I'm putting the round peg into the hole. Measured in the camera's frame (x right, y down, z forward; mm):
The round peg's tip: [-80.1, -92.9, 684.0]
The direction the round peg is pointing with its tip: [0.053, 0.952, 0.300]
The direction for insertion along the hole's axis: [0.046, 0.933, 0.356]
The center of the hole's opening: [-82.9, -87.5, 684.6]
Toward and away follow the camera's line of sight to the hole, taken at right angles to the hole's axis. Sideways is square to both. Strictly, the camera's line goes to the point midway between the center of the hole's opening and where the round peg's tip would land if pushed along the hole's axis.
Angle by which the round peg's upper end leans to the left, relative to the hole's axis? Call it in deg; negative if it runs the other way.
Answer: 0

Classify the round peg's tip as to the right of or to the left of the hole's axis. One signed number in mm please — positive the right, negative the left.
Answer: 3.2

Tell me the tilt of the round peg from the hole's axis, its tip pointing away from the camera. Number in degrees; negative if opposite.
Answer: -3

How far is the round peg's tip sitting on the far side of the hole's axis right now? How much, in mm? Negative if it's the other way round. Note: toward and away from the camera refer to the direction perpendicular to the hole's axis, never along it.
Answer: 0.9
